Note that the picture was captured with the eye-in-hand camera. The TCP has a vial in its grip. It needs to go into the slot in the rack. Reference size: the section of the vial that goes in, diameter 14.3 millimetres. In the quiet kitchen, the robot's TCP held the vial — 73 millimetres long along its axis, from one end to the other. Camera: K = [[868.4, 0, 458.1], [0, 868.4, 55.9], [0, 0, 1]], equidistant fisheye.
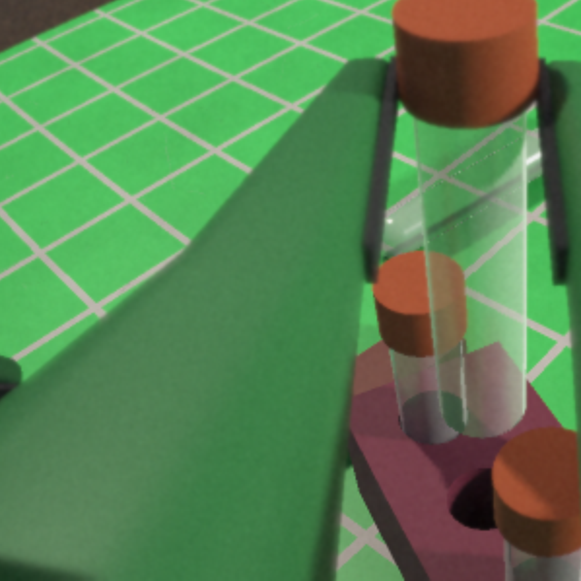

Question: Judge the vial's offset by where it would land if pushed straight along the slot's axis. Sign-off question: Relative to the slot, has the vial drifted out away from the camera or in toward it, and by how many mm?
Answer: In toward the camera, 3.1 mm

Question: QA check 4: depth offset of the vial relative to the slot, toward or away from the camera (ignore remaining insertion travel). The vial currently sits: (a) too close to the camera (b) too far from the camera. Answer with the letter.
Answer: a
